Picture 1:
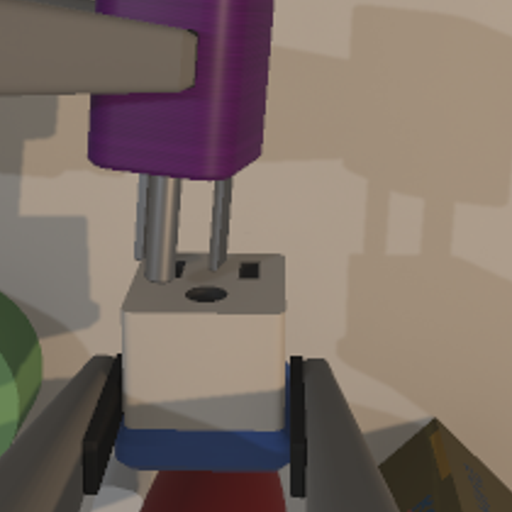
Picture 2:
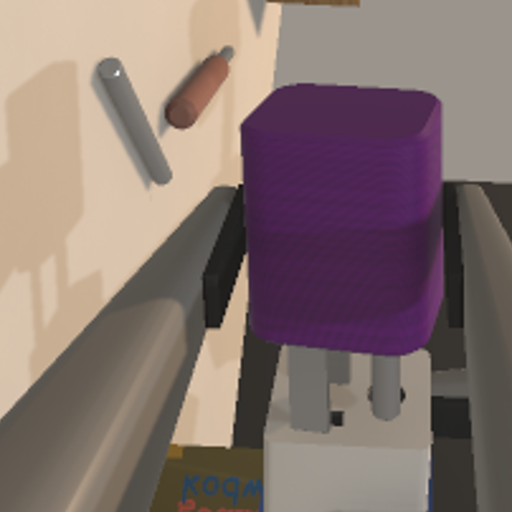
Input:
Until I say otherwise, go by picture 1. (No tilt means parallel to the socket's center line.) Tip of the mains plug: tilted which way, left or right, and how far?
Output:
5° to the left
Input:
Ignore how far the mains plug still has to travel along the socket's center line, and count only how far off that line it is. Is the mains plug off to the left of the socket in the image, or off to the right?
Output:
It's off to the left.
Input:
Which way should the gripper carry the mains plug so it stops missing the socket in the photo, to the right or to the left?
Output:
It should carry it to the right.
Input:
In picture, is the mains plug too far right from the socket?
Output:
No
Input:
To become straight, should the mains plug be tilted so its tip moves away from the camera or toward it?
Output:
It should be tilted so its tip moves away from the camera.
